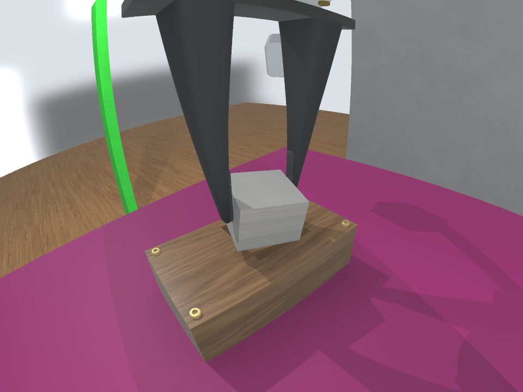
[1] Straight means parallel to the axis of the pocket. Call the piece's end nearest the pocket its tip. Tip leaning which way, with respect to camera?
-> Away from the camera.
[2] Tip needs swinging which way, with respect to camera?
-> Toward the camera.
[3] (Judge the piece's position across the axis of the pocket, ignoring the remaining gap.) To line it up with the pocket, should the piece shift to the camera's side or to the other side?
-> the other side
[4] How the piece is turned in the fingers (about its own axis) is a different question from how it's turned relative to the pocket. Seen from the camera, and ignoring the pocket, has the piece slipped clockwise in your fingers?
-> Yes
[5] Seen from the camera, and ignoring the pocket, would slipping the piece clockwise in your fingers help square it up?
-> No
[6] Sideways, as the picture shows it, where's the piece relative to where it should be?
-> Too far left
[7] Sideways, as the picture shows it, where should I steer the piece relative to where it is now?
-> Further right
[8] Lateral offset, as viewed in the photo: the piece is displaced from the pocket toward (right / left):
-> Left
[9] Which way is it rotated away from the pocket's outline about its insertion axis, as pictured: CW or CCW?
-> CW
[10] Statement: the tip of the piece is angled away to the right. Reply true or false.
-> false
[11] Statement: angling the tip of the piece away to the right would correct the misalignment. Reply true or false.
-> true
